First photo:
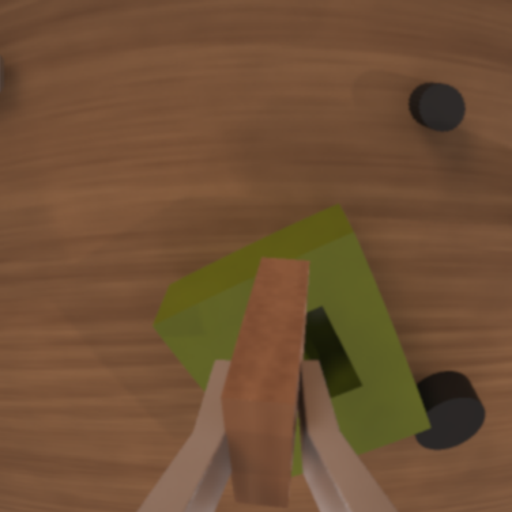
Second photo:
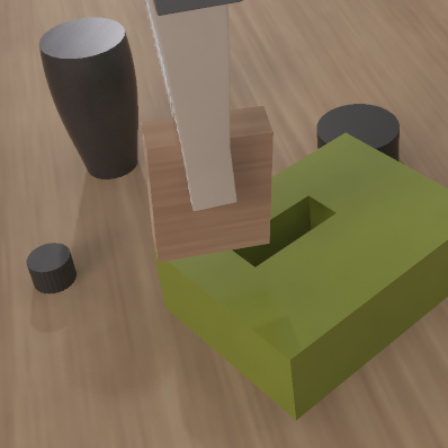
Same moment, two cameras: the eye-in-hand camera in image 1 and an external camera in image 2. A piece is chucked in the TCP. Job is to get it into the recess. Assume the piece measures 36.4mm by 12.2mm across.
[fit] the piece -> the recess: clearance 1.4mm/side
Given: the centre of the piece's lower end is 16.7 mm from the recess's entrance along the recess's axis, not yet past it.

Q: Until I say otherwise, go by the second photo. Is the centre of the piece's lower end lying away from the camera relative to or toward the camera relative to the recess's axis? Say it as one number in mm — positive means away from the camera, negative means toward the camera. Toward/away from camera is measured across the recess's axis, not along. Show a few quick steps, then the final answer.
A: The second photo: leading end at (211, 239), recess at (283, 229)
The first photo: leading end at (283, 316), recess at (324, 357)
Let g be the gap along the axis, d the offset away from the second photo's camera, and s the offset to the right in the second photo
s ≈ -24.8 mm
In the second photo it looks -0.7 mm out along the axis: 0.75 g + 0.66 d + 0.03 s = -0.7
In the first photo it looks -9.1 mm across the axis (right is positive): 0.94 d - 0.35 s = -9.1
Solving: g = 16.7 mm, d = -18.9 mm
Final answer: -18.9
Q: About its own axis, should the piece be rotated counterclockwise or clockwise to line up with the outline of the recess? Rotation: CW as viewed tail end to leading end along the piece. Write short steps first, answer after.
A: Across its leading end, its midline runs from (155, 248) to (265, 230)
Matched to the recess, that would run from (165, 267) to (253, 213)
So it's rolled about 28° clockwise
Final answer: counterclockwise
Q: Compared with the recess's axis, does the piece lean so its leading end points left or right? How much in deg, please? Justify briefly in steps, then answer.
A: Leading end at (211, 239)
10 mm back along its center line: (210, 217)
If it were straight, that would be at (207, 215)
The difference has a component of 2.9 px right
At about 3.16 px/mm, that's 2.9 / 3.16 = 0.9 mm
Its tail end leans asin(0.9 / 10) = 5° that way, so its leading end points left
Final answer: left, 5 degrees
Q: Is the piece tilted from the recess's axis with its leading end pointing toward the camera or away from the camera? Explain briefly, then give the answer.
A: Leading end at (211, 239)
10 mm back along its center line: (210, 217)
If it were straight, that would be at (207, 215)
The difference has a component of 2.4 px toward the camera
At about 2.0 px/mm, that's 2.4 / 2.0 = 1.2 mm
Its tail end leans asin(1.2 / 10) = 7° that way, so its leading end points away from the camera
Final answer: away
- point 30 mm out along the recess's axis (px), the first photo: (335, 418)
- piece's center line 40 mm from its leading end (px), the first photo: (264, 430)
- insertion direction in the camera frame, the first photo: [-0.04, -0.56, 0.83]
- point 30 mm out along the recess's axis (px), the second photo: (276, 162)
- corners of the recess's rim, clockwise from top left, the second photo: (227, 247), (308, 195), (336, 213), (255, 267)
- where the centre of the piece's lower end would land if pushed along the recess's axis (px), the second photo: (217, 275)
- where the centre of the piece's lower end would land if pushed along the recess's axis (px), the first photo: (282, 288)
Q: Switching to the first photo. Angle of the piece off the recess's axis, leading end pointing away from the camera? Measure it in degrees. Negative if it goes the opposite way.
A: -3
